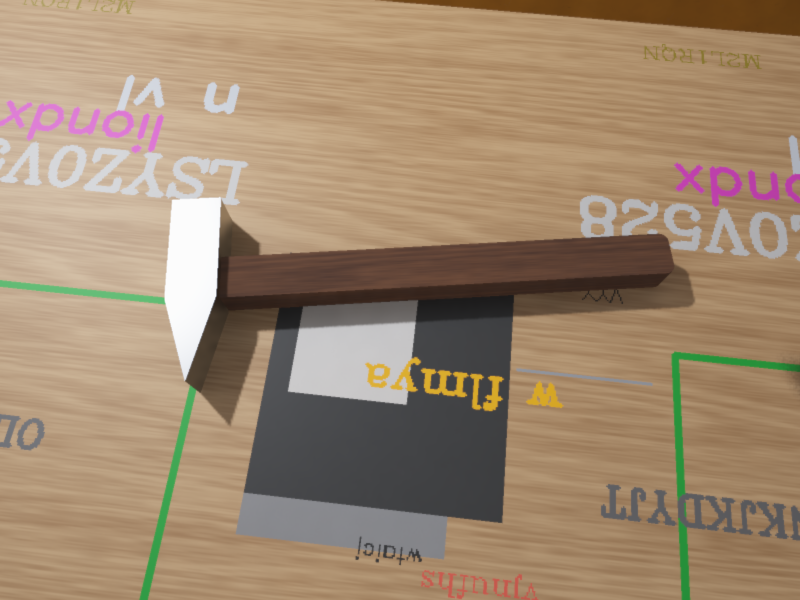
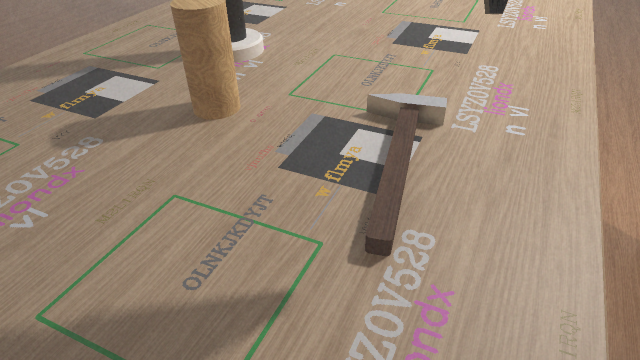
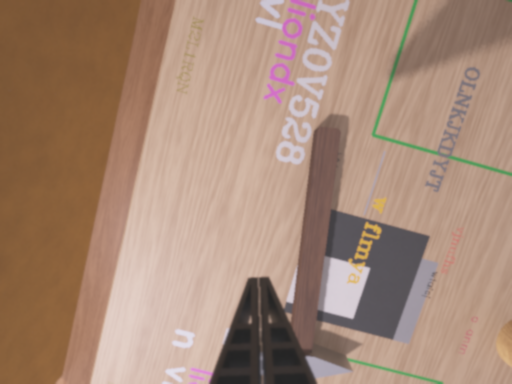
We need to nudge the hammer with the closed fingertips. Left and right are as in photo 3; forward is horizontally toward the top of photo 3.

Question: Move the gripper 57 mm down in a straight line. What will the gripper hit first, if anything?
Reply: Nothing
